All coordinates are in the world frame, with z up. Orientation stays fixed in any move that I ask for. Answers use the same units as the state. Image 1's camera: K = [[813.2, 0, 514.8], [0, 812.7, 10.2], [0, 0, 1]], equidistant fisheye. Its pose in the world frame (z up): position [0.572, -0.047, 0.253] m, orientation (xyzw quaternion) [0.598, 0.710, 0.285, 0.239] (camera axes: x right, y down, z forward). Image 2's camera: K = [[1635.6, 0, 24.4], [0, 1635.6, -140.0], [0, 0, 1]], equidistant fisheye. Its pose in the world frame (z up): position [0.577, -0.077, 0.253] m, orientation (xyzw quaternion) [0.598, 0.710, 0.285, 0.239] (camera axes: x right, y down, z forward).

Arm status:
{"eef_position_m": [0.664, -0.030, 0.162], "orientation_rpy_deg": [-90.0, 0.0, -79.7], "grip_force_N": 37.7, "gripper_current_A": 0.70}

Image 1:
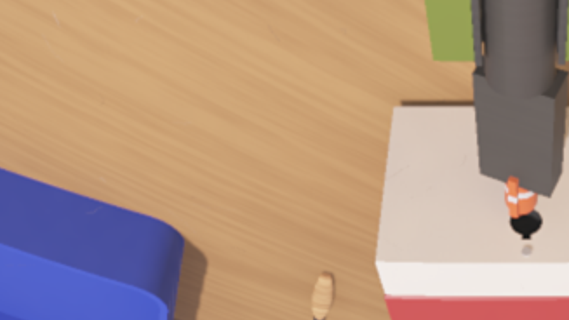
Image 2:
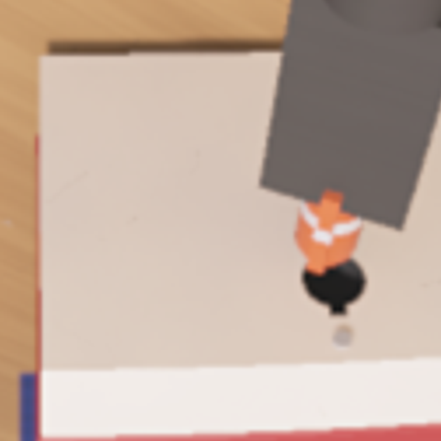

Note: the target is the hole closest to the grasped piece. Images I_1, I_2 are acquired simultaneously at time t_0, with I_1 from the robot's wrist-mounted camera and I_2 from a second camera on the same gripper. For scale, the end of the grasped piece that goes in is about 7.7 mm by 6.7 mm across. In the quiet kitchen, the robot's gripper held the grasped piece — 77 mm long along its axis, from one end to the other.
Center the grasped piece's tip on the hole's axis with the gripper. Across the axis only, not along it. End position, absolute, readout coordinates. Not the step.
[0.664, -0.029, 0.165]
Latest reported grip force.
37.7 N
